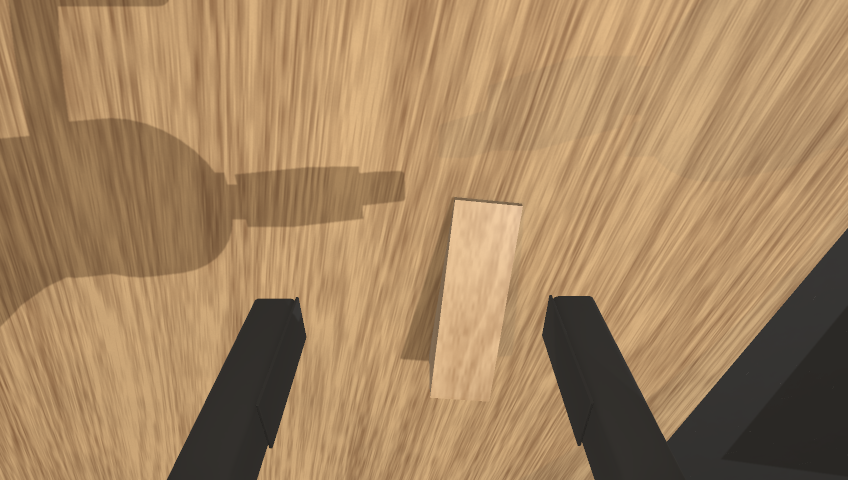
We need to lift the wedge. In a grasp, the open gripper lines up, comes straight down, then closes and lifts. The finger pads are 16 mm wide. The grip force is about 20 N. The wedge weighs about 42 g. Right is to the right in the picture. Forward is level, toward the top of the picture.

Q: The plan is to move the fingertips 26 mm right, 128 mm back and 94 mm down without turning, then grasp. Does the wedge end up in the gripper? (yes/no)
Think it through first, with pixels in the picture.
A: Open fingertips: [408, 369] and [522, 368]
Their height above the table: 8 mm
Way in: clear.
The fingers overlap it by 25 mm from their tips.
Width at the pads: 34 mm
Once gripped, the pads press on it head-on.
Weight: about 42 g
Center of mass: [467, 321], 39 mm horizontally from the middle of where it's gripped
The pads can hold that.
Answer: yes

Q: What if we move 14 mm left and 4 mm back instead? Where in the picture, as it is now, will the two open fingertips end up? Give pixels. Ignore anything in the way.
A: [258, 326] and [497, 325]
